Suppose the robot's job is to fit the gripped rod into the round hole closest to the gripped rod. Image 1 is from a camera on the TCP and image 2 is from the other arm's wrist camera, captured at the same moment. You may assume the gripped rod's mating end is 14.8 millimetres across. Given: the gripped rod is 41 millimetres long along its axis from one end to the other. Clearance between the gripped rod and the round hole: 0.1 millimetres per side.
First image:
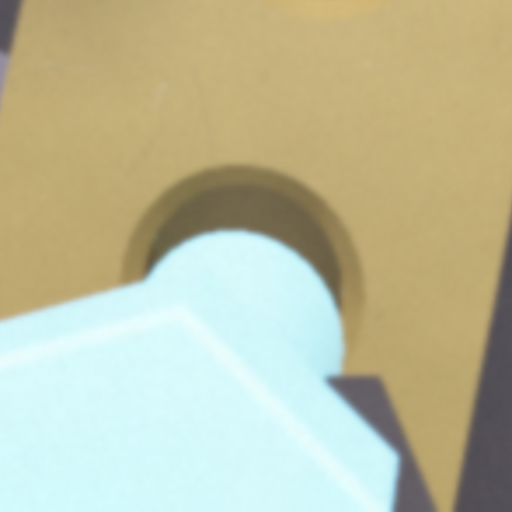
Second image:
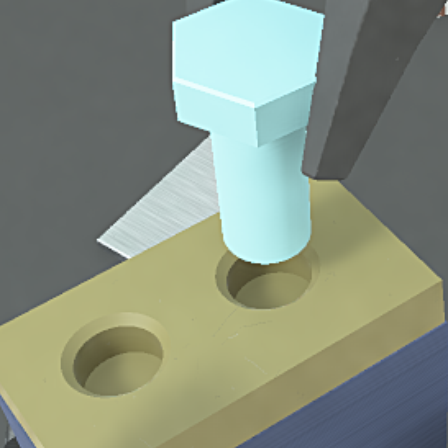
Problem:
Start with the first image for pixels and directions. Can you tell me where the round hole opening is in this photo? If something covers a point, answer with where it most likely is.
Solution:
(241, 291)
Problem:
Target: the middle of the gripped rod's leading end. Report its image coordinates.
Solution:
(237, 338)
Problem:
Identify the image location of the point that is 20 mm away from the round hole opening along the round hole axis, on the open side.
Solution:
(227, 361)
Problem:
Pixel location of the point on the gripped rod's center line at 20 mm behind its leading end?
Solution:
(192, 436)
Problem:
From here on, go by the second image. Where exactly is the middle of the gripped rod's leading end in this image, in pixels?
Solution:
(267, 234)
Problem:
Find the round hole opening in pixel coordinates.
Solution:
(267, 270)
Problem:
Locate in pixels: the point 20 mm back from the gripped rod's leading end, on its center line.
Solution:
(260, 148)
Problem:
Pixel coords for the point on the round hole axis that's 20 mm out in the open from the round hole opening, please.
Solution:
(249, 187)
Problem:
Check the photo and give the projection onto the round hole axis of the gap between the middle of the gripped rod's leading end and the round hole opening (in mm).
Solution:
7.8
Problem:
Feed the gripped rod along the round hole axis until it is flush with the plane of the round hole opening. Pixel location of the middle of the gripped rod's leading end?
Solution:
(273, 265)
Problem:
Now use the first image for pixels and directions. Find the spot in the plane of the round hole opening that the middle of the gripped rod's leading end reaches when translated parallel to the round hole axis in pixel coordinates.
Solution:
(242, 312)
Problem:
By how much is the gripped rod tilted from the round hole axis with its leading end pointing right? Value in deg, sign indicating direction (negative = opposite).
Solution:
+5
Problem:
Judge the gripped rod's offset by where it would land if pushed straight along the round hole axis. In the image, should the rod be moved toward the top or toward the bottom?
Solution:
Top
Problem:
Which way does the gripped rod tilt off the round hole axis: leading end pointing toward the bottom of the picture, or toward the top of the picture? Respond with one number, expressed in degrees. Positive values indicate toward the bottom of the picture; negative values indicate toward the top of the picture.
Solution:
-2
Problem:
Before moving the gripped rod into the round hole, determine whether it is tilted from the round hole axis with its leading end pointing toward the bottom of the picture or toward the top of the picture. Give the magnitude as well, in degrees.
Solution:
2° up
